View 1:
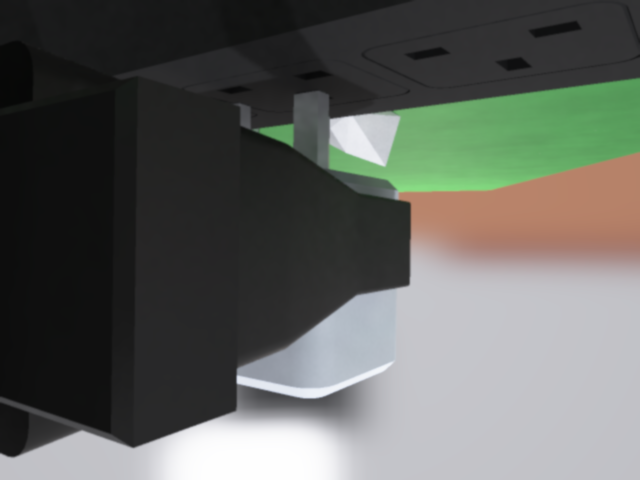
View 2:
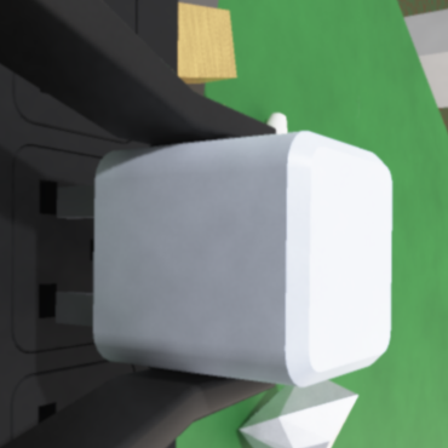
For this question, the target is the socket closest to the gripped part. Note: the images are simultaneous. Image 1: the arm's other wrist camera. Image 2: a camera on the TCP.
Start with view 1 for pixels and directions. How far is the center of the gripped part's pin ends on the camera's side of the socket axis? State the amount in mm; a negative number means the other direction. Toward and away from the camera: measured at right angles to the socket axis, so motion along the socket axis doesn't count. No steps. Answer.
-1.7
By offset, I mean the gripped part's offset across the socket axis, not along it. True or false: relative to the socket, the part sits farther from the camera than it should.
True
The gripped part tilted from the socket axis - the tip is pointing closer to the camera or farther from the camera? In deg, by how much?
1.4° farther
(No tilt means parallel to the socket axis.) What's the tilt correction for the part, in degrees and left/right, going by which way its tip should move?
1.6° left
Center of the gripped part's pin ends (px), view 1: [296, 107]
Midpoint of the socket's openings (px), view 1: [297, 91]
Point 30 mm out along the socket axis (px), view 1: [299, 218]
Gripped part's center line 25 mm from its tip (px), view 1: [295, 212]
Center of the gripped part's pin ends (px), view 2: [95, 255]
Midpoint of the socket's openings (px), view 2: [80, 249]
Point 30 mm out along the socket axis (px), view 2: [188, 249]
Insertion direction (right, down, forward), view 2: [-0.85, 0.00, 0.52]
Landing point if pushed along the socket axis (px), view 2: [84, 255]
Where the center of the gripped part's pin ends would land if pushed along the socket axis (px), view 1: [296, 92]
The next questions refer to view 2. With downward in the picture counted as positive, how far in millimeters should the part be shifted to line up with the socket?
-1.3 mm
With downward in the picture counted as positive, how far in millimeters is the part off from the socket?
+1.3 mm
